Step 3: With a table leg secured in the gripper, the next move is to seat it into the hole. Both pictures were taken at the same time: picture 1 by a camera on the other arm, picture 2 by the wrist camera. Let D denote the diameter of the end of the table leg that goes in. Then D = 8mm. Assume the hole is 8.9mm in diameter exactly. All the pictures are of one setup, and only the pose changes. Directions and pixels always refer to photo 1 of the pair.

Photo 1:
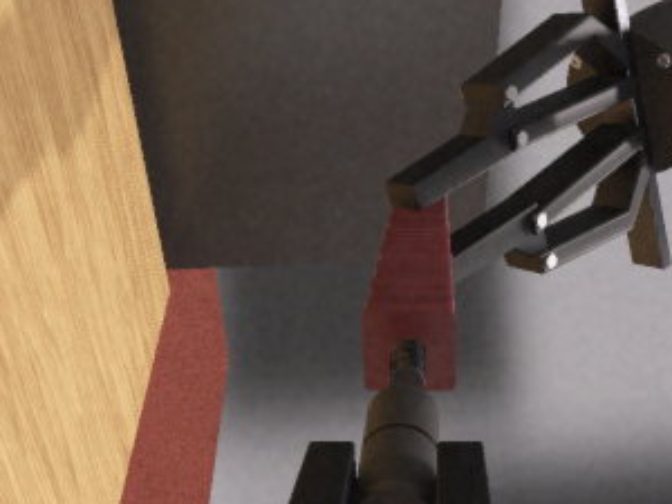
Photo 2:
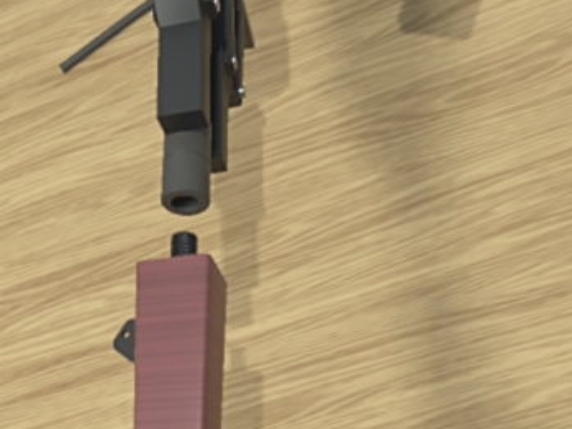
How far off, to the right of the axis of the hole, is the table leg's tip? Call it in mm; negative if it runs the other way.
0.0
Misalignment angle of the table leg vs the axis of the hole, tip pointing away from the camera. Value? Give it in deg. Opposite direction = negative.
0
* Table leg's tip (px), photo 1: [406, 381]
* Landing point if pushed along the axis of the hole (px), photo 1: [403, 414]

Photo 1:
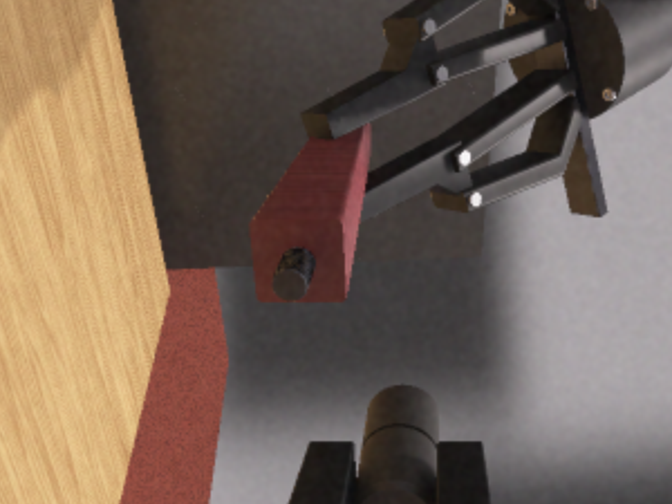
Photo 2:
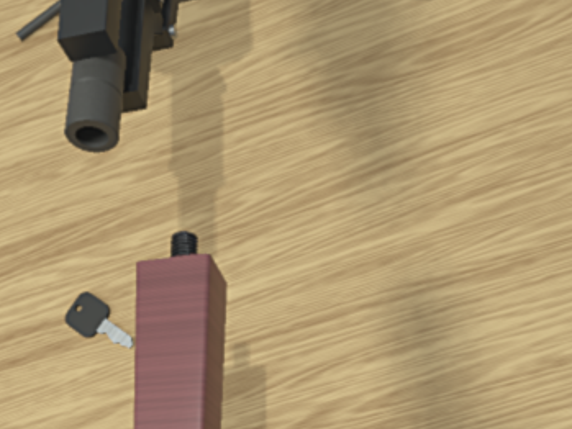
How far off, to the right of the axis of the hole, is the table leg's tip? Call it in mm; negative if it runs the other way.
-28.8
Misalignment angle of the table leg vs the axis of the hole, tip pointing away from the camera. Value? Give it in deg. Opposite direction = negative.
0
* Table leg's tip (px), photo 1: [289, 285]
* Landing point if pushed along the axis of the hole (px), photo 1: [270, 333]

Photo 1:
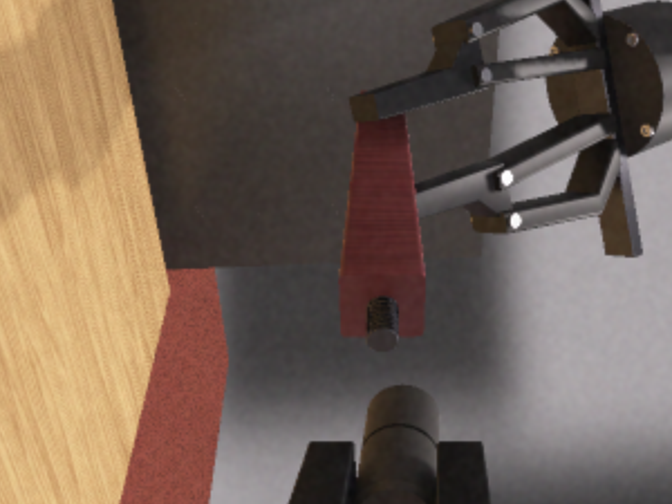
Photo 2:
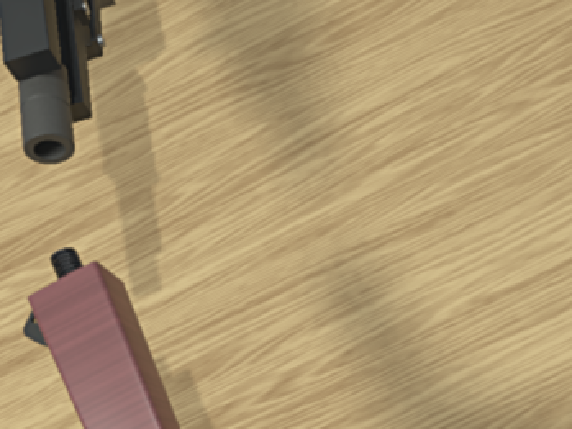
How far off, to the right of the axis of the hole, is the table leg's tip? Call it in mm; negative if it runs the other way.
-6.4
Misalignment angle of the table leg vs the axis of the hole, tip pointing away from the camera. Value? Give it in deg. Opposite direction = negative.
13
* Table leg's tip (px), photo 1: [382, 341]
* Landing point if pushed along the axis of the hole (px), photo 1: [370, 420]

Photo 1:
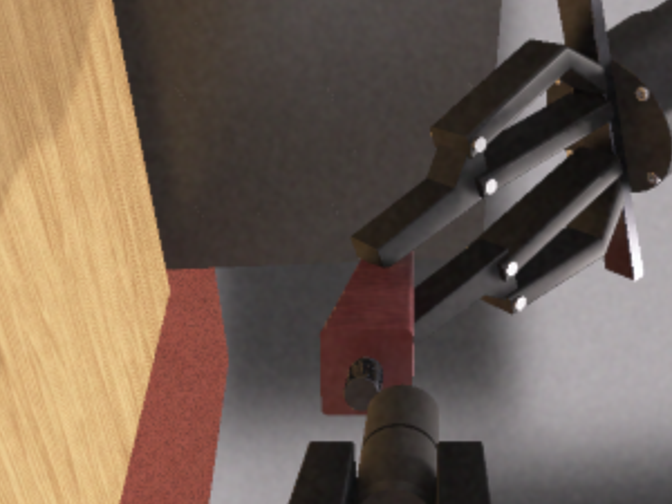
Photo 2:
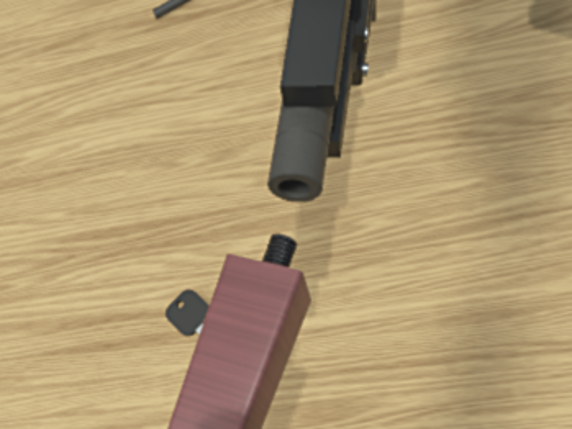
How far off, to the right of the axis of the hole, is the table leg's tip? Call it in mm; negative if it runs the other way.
-9.1
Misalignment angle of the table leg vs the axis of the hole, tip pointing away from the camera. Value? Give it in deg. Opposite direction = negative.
-11
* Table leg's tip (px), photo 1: [361, 394]
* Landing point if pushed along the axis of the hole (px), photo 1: [356, 424]

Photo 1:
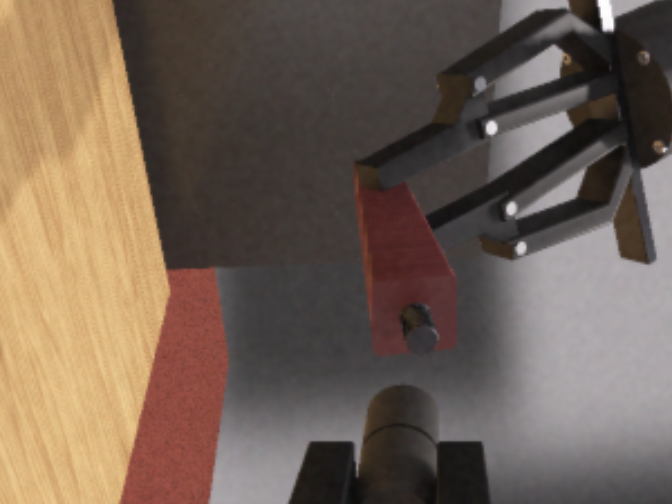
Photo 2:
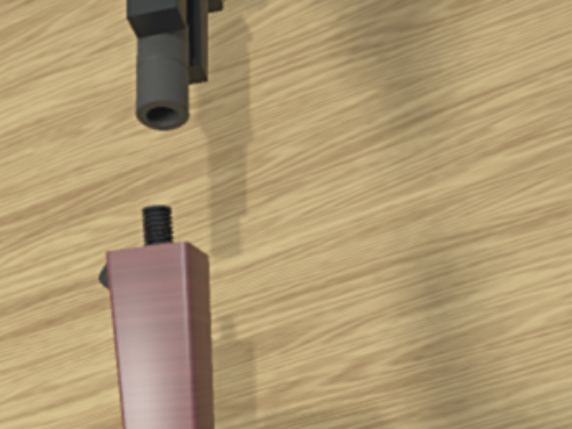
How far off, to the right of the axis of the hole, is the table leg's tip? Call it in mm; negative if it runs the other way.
2.8
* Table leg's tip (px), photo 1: [422, 340]
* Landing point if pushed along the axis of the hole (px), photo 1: [417, 416]

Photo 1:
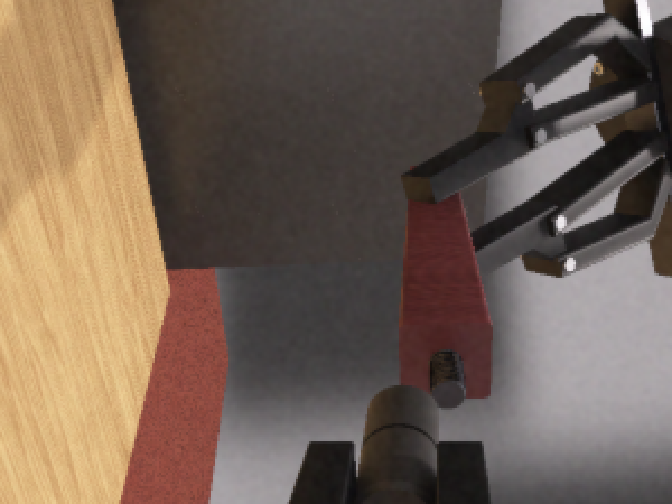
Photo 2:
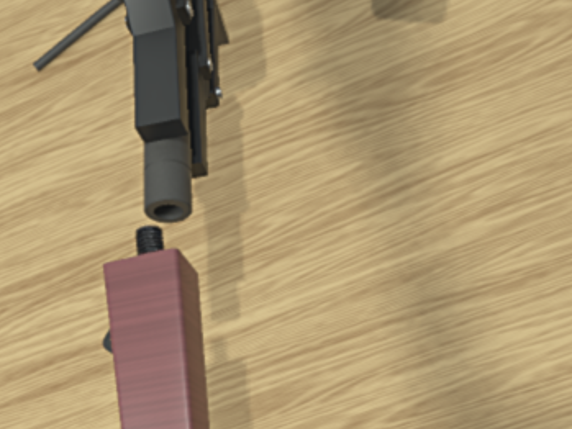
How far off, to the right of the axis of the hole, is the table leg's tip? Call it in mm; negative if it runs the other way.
9.0
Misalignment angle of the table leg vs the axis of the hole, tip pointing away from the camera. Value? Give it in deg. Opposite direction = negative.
3
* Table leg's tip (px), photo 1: [448, 395]
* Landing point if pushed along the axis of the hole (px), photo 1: [447, 425]
